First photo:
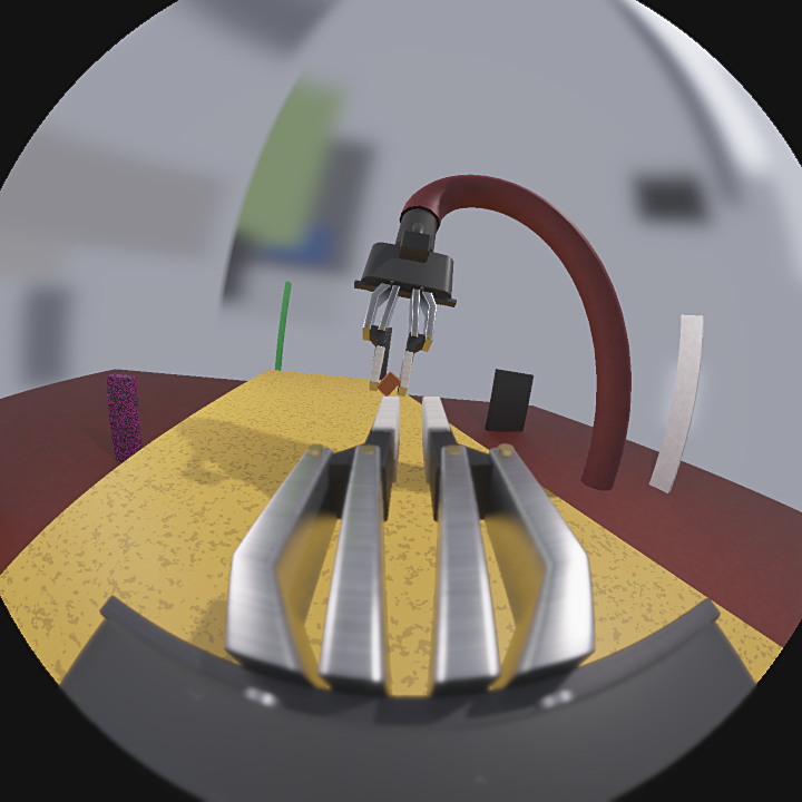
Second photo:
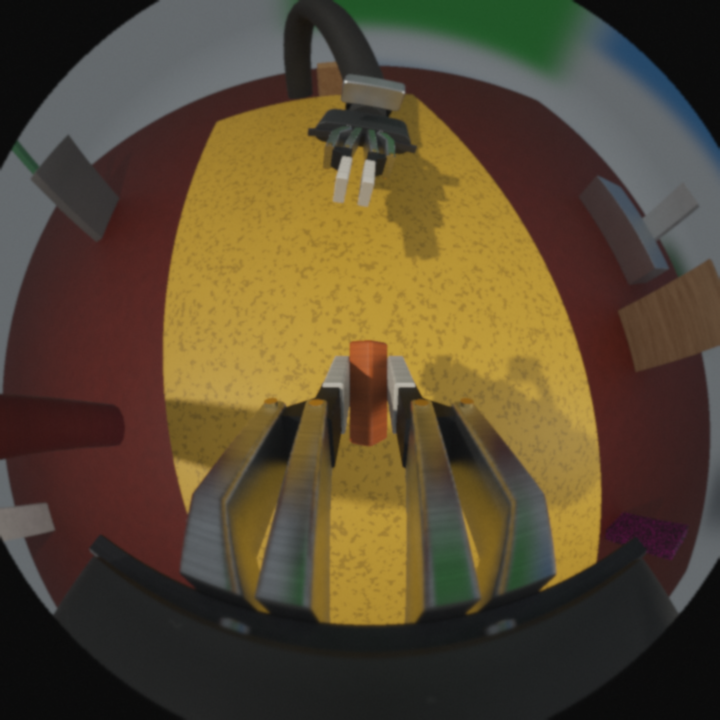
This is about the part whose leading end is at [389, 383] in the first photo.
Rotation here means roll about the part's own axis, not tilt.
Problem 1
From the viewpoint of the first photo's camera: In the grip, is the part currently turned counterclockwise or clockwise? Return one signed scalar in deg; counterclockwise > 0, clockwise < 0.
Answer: -31
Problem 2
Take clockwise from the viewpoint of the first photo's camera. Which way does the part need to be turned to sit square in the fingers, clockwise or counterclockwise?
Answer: Counterclockwise
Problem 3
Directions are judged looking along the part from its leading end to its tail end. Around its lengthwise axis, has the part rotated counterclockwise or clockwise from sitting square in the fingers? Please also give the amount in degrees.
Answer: Clockwise, 31°
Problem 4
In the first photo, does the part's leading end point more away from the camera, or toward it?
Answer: Toward
